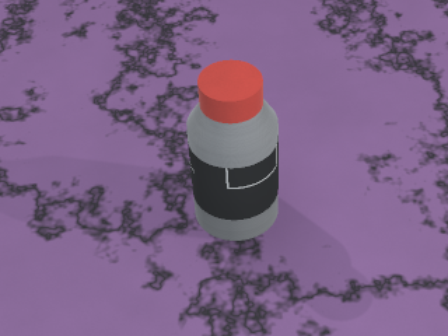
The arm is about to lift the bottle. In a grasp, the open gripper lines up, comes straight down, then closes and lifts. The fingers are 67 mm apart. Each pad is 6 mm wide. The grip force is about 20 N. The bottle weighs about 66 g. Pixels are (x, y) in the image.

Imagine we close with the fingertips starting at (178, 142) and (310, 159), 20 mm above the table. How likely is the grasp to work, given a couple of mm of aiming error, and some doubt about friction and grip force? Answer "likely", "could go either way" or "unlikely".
unlikely
